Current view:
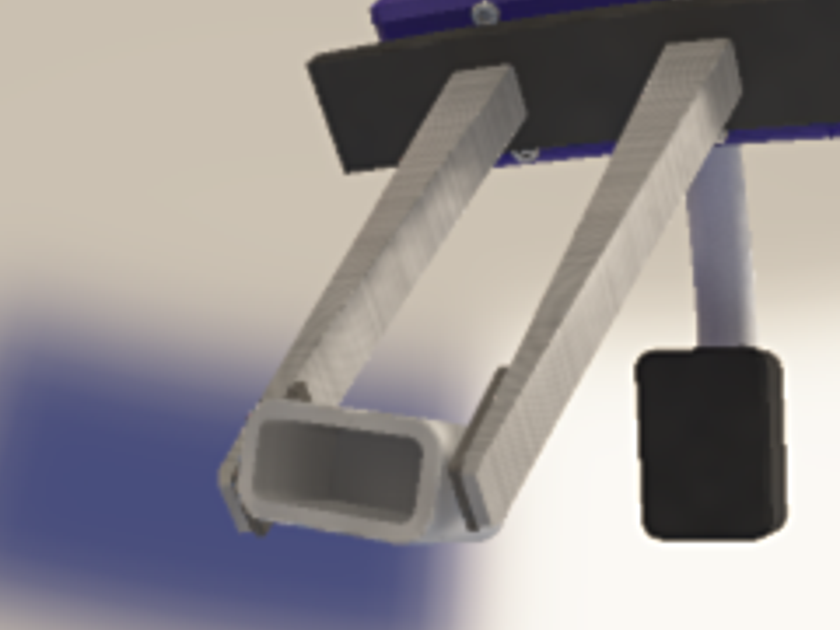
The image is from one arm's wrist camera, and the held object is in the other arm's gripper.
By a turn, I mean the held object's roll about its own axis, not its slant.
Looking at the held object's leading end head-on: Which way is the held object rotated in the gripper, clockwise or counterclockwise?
Clockwise
